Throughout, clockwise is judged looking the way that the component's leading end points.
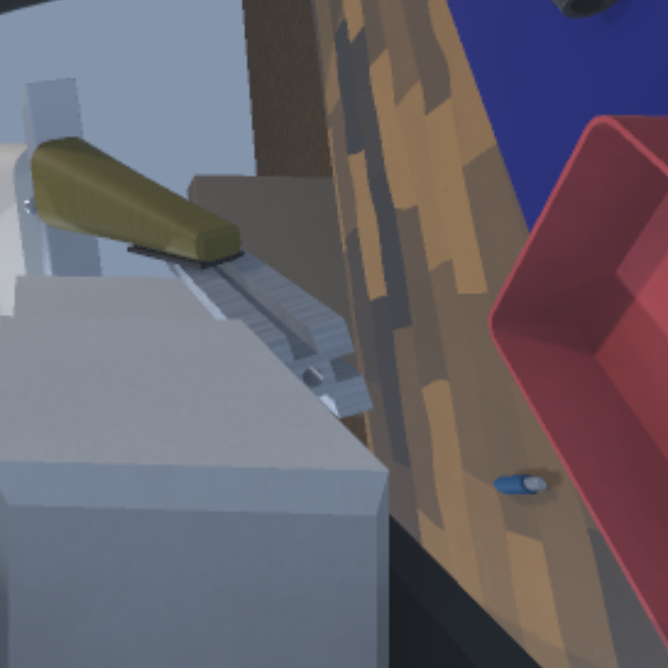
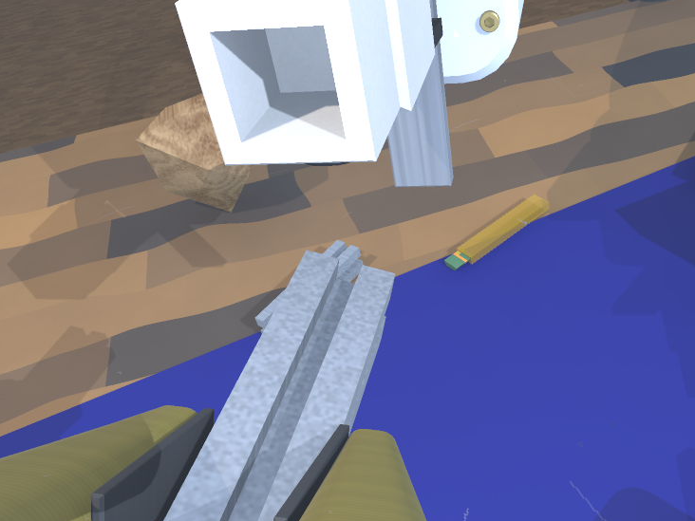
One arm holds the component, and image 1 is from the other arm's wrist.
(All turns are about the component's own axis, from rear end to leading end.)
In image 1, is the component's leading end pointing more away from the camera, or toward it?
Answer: Toward
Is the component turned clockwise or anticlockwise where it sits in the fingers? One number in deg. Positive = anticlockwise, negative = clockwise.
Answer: -10
